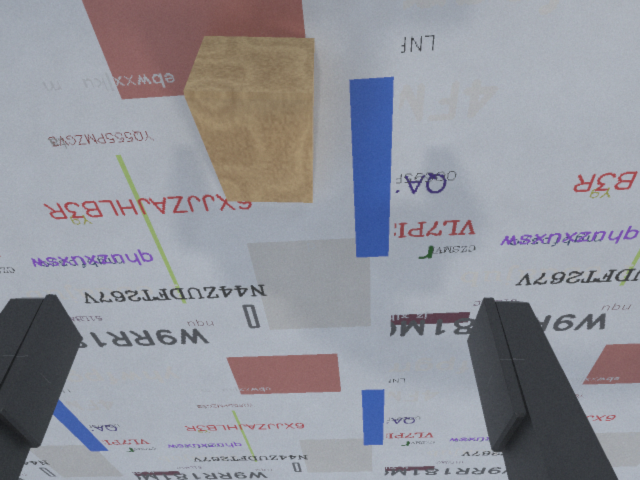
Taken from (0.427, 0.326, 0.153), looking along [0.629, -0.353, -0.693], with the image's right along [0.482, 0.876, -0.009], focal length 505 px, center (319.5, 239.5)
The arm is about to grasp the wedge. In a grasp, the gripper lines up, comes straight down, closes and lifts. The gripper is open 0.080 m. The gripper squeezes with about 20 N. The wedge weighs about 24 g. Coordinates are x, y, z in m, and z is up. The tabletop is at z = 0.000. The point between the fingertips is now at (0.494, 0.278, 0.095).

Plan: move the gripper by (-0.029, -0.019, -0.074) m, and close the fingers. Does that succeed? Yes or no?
No

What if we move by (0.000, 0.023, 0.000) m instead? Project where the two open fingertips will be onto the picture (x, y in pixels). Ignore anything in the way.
(161, 280) and (600, 283)

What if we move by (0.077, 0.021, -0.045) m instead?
(338, 305) and (572, 306)
